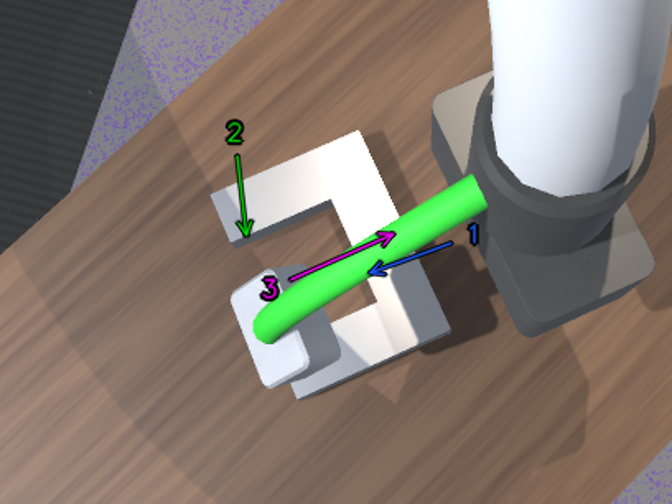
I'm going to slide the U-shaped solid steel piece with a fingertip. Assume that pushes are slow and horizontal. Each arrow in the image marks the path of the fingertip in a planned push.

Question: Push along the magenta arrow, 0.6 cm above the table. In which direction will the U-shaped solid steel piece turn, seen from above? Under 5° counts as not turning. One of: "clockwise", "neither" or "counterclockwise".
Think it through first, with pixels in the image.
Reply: The push goes from [290, 279] to [392, 234].
In the image, it goes mostly right.
The center of mass is at [343, 258].
The push's line passes through the center of mass.
Pushing right, through the center of mass, slides it with almost no turn.
Answer: neither
